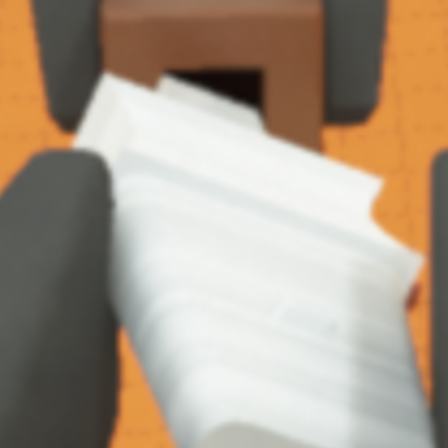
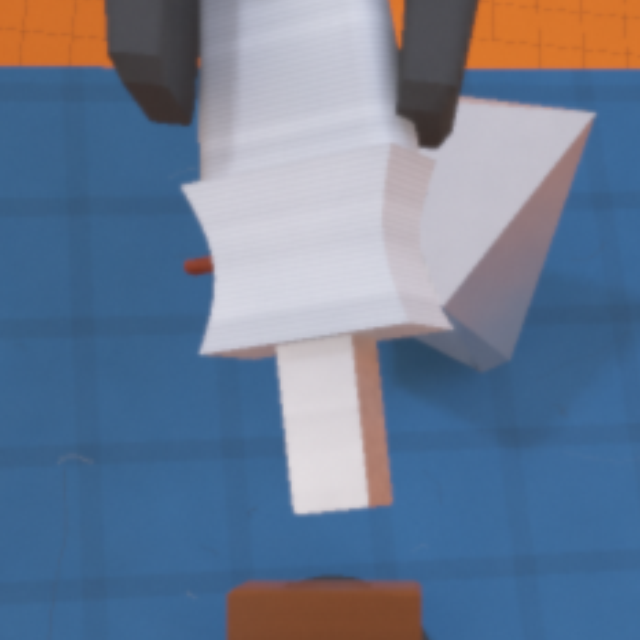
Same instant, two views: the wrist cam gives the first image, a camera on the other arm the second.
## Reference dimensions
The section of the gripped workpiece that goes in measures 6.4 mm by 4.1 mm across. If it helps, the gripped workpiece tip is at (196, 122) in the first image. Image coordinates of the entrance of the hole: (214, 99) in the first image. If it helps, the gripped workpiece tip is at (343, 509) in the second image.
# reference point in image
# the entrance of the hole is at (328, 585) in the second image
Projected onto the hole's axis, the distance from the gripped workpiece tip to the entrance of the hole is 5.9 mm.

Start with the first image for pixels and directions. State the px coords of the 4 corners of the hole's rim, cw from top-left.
(162, 69), (264, 66), (265, 129), (165, 132)

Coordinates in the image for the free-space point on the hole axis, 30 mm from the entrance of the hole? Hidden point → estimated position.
(219, 263)

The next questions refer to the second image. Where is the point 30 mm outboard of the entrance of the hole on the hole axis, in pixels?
(327, 190)

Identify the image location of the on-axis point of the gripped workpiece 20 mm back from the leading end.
(316, 246)

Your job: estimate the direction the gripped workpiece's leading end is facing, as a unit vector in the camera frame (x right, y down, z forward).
[0.10, 0.99, 0.08]

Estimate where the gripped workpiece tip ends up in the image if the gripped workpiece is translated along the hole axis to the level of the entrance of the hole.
(343, 585)

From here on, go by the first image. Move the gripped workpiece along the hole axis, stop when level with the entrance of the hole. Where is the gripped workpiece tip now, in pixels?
(196, 94)

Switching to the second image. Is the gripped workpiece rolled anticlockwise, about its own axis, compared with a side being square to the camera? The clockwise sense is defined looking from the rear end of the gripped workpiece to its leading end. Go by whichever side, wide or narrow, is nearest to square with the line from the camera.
No

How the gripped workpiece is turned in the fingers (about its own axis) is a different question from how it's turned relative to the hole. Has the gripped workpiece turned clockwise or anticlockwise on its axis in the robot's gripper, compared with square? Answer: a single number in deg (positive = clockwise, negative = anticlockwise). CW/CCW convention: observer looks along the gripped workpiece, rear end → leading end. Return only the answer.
+25

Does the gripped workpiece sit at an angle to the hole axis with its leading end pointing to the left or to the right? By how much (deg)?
6° right

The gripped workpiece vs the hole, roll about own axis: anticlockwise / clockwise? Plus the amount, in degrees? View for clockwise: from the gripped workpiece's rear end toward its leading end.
25° clockwise

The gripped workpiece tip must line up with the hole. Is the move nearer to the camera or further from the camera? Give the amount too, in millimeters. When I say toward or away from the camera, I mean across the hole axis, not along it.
0.4 mm further

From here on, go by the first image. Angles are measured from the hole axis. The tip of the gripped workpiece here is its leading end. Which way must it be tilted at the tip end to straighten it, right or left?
right

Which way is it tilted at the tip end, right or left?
left

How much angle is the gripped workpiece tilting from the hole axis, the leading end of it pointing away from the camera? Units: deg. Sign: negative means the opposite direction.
0
